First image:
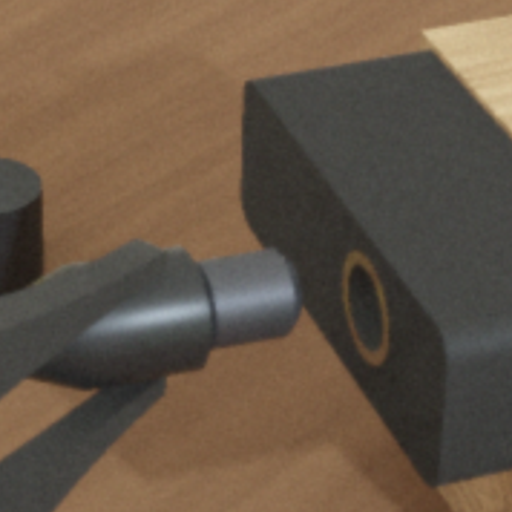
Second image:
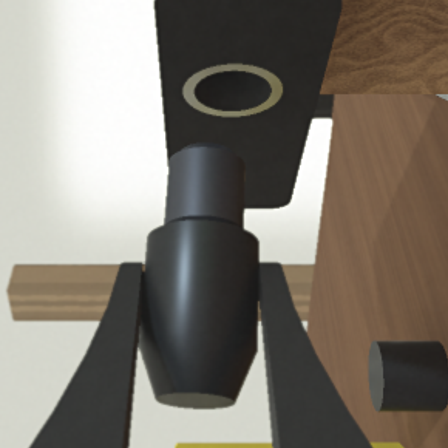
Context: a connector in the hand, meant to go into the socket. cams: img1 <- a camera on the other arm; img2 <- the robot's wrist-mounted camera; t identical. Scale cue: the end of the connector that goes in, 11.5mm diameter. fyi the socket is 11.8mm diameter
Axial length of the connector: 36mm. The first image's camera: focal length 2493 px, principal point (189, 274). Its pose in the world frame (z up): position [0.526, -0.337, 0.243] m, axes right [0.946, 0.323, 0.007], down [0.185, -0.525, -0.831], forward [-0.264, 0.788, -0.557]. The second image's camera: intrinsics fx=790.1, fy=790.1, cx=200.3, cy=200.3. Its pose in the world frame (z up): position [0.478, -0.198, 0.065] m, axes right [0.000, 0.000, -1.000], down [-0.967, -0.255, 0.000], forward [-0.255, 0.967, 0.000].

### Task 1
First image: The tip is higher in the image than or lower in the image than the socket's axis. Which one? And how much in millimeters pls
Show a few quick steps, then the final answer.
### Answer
Tip at (289, 290), socket at (365, 308)
Gap along the axis ≈ 10.1 mm
Pushed straight in, it lands at (362, 276)
Its miss has a component of 31.7 px toward the top of the picture
Scale that way ≈ 7.74 px/mm
Offset = 31.7 / 7.74 = 4.1 mm
Answer: higher, 4.1 mm
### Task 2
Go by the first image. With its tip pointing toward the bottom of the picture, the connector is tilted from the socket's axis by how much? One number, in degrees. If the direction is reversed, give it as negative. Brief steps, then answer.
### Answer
Tip at (289, 290)
20 mm back along its center line: (143, 316)
If it were straight, that would be at (141, 319)
The difference has a component of 3.0 px toward the top of the picture
At about 7.97 px/mm, that's 3.0 / 7.97 = 0.4 mm
Its tail end leans asin(0.4 / 20) = 1° that way, so its tip points toward the bottom of the picture
Answer: +1
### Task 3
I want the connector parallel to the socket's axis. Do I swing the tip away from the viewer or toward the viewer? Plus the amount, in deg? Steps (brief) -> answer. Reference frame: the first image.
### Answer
If it were straight, the connector would be seen about 71° from end-on
It's seen about 69° from end-on
Its tail end leans 71 - 69 = 2° toward the viewer, so its tip points away from the viewer
Answer: toward, 2°
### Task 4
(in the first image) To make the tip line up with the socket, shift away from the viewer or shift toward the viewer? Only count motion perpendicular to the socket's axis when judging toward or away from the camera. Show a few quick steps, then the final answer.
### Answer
The first image: tip at (289, 290), socket at (365, 308)
The second image: tip at (207, 155), socket at (232, 91)
Let g be the gap along the axis, d the offset away from the first image's camera, and s the offset downward in the first image
s ≈ -4.1 mm
In the first image it looks 9.1 mm out along the axis: 0.94 g + 0.34 d = 9.1
In the second image it looks -4.0 mm across the axis (right is positive): 0.56 d + 0.83 s = -4.0
Solving: g = 10.1 mm, d = -1.1 mm
Answer: away
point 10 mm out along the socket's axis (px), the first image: (293, 322)
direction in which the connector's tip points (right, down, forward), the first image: [0.93, -0.16, 0.33]
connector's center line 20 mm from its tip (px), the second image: (201, 283)
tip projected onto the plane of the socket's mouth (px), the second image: (207, 97)
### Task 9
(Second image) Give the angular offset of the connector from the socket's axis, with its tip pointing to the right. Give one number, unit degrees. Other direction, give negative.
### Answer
+3
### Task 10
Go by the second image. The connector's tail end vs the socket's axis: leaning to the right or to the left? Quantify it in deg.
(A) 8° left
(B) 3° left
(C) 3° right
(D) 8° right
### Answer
B
